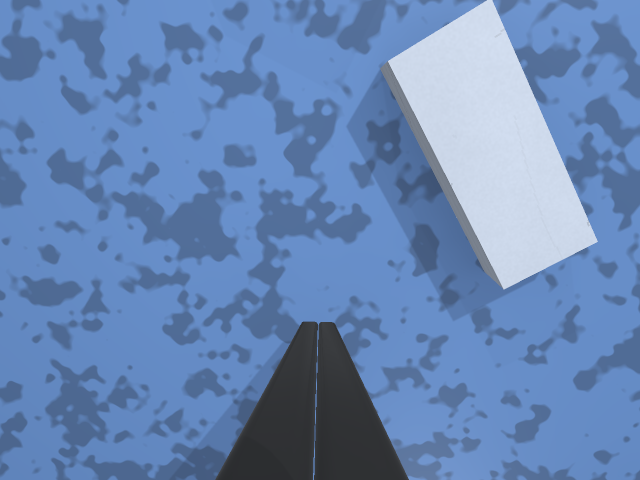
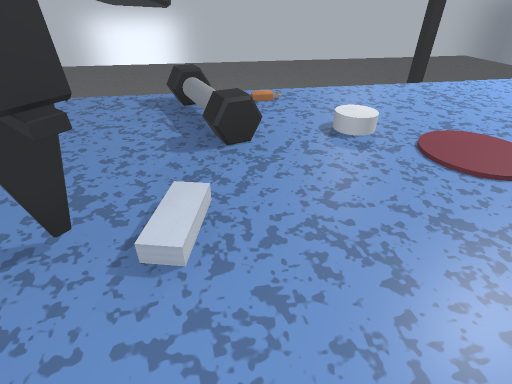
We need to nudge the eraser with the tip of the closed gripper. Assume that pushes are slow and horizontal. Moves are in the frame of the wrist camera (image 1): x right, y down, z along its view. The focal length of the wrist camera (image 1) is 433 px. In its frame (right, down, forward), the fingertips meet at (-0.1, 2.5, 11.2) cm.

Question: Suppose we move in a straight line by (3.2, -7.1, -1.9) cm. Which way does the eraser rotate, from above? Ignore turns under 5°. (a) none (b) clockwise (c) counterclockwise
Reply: b
